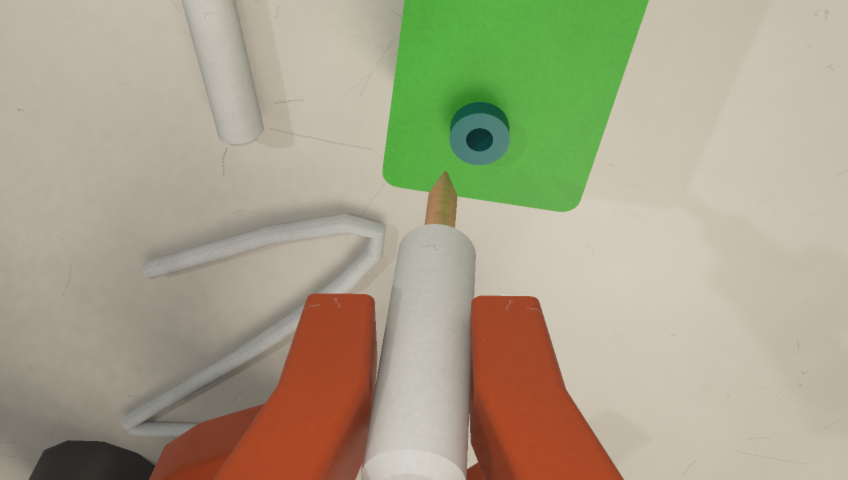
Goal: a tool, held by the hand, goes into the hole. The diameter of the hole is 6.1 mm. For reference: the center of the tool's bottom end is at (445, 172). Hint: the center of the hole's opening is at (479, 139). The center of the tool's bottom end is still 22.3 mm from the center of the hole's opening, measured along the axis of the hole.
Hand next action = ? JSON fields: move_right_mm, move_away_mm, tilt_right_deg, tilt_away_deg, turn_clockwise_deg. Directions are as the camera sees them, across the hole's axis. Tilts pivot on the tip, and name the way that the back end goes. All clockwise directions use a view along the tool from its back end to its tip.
{"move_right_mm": 6.9, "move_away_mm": 5.9, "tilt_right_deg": 1, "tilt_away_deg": 0, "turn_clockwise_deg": 0}
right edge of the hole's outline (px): (493, 140)
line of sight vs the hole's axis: 31°
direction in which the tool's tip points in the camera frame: [0.08, -0.63, 0.78]
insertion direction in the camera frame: [0.06, -0.63, 0.78]
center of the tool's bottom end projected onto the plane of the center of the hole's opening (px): (449, 115)
